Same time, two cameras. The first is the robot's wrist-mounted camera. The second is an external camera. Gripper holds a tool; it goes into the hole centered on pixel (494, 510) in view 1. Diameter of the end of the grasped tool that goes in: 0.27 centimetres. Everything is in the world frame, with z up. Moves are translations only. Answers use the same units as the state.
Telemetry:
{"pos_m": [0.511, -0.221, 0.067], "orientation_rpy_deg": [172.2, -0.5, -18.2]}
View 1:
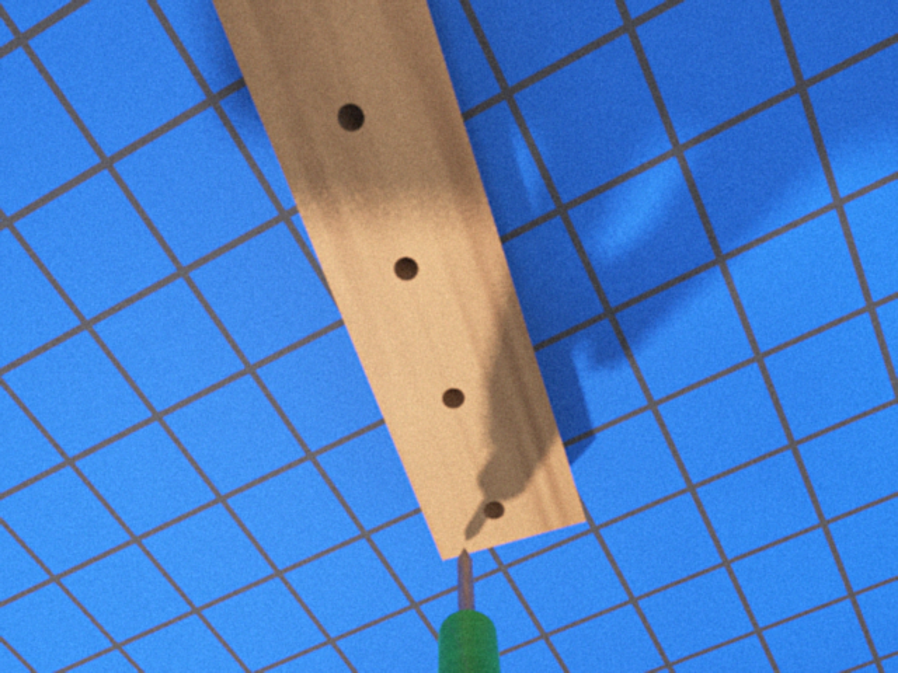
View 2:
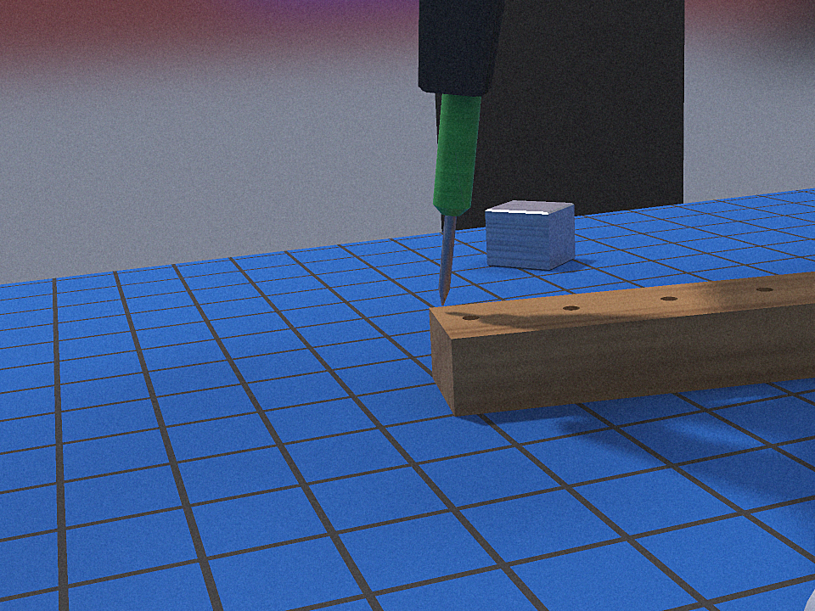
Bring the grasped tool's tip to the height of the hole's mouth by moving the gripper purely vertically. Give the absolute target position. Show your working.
Now at [0.511, -0.221, 0.067]
Move by [0.000, 0.000, -0.001]
x: 0.511 + 0.000 = 0.511
y: -0.221 + 0.000 = -0.221
z: 0.067 - 0.001 = 0.066
=> [0.511, -0.221, 0.066]
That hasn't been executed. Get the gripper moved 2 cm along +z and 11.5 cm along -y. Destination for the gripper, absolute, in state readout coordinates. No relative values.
[0.511, -0.336, 0.087]
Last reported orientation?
[172.2, -0.5, -18.2]
